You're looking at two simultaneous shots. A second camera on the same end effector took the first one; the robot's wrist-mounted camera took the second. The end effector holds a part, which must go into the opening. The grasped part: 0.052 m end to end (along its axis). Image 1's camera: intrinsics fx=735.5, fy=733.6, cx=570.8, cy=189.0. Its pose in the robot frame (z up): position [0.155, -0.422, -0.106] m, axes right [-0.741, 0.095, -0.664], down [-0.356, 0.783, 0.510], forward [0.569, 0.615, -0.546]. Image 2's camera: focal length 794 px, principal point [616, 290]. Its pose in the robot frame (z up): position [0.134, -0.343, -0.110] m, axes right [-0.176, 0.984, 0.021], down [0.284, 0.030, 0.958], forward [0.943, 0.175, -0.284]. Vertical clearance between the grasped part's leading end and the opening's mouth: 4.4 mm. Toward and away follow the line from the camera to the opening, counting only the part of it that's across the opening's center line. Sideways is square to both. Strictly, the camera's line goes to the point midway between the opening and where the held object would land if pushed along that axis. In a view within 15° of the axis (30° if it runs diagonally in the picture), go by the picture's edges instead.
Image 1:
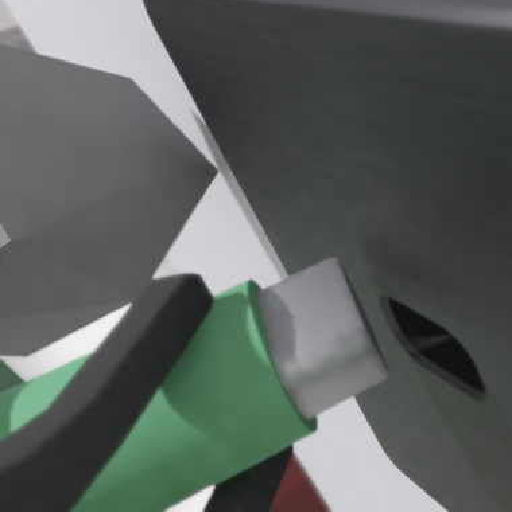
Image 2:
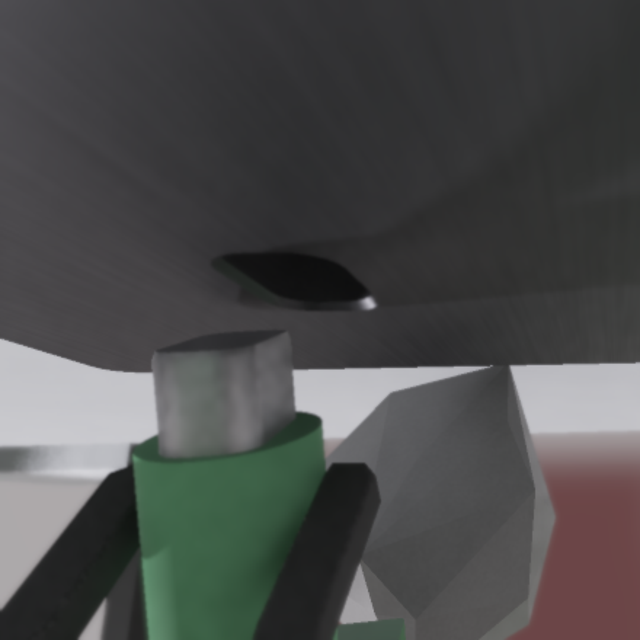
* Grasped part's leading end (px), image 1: [362, 313]
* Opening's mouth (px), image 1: [430, 347]
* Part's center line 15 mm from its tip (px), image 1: [222, 382]
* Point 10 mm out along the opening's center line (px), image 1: [357, 406]
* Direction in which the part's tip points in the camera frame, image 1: [0.87, -0.42, 0.26]
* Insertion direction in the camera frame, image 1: [0.66, -0.51, 0.55]
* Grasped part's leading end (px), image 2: [226, 340]
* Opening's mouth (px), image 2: [301, 285]
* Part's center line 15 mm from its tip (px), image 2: [238, 498]
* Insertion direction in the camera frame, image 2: [-0.02, -0.96, 0.28]
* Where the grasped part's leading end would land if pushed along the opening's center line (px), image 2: [231, 294]
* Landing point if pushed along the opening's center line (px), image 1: [395, 289]
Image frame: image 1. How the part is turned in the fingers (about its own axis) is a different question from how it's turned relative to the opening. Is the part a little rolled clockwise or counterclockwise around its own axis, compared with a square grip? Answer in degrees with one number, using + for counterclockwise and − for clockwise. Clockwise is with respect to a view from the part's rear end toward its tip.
-7.7
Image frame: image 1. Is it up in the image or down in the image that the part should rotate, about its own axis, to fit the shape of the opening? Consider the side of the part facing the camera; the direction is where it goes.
Up
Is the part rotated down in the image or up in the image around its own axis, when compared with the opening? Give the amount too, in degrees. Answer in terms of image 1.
6.9 deg down
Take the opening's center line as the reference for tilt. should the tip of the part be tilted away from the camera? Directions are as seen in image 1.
yes
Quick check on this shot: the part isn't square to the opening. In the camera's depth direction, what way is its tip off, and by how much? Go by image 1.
Toward the camera, 17.4°
